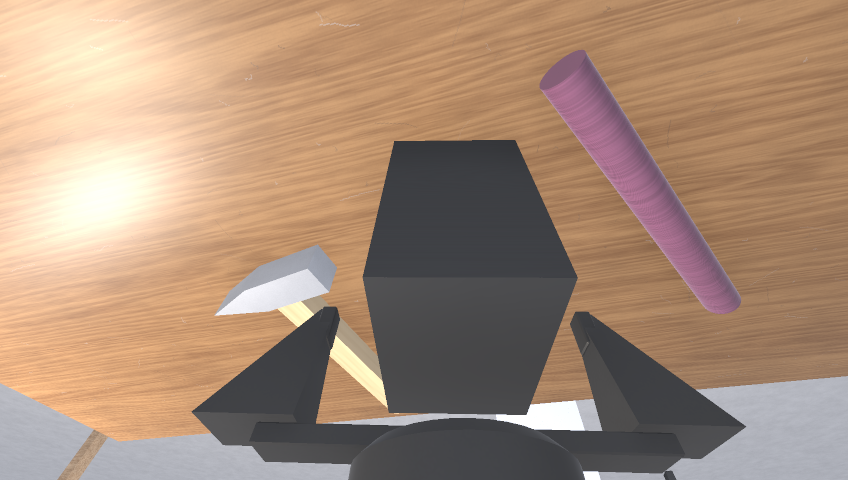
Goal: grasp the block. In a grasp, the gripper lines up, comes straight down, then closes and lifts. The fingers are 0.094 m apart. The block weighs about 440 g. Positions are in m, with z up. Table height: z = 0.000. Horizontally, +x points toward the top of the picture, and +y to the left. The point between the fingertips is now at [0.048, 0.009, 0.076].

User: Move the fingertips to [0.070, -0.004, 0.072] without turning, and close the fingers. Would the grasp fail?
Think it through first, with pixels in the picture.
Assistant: Open fingertips: [366, 266] and [620, 271]
Their height above the table: 0.072 m
Way in: clear.
The fingers overlap it by 0.024 m from their tips.
Width at the pads: 0.061 m
Once gripped, the pads press on it about 5° from head-on.
Weight: about 440 g
Center of mass: [455, 268], 0.023 m horizontally from the middle of where it's gripped
The pads can hold that.
Answer: No

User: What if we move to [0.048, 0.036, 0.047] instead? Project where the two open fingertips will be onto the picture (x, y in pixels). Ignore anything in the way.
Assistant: [295, 263] and [494, 266]

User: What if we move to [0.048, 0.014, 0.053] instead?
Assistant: [340, 272] and [545, 275]
